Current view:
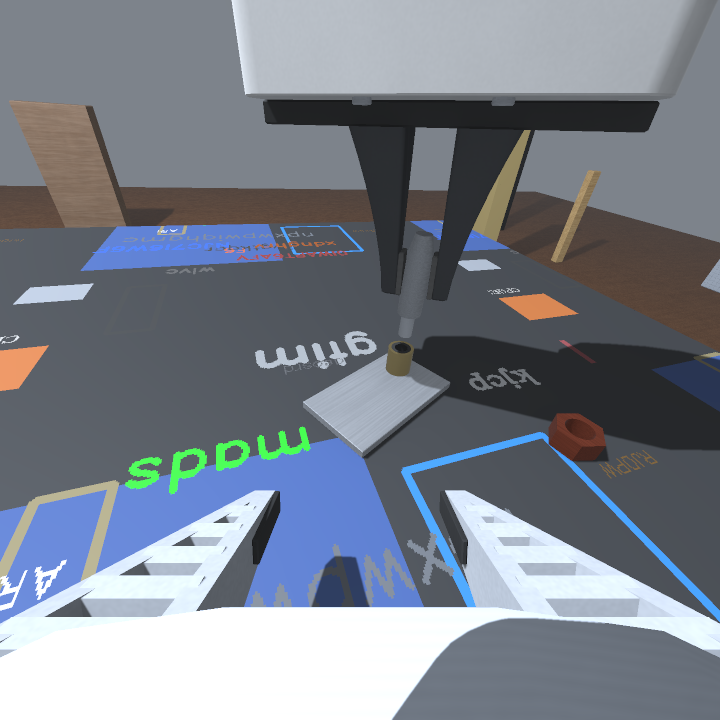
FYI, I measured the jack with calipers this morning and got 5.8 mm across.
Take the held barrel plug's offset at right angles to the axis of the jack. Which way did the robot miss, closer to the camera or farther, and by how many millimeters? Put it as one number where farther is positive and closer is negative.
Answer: -4.5 mm
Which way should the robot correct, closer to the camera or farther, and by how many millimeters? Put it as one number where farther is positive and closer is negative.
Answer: +4.5 mm
